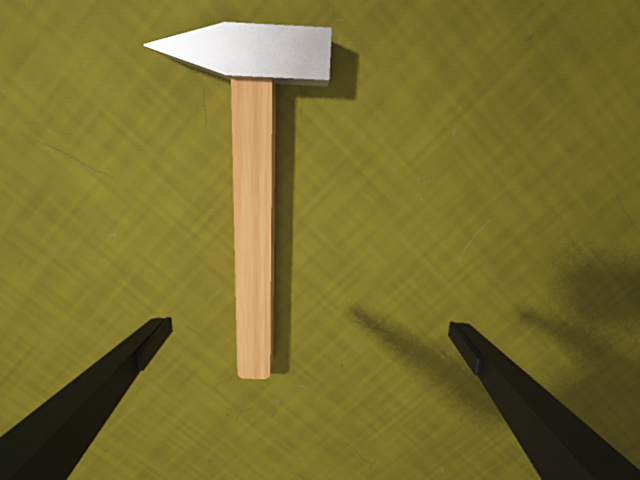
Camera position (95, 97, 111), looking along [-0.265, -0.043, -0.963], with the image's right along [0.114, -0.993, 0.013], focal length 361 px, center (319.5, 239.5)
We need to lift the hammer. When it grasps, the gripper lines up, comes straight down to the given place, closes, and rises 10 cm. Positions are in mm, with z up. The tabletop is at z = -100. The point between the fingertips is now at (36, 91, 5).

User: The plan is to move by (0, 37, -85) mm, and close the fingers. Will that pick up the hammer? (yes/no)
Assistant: no
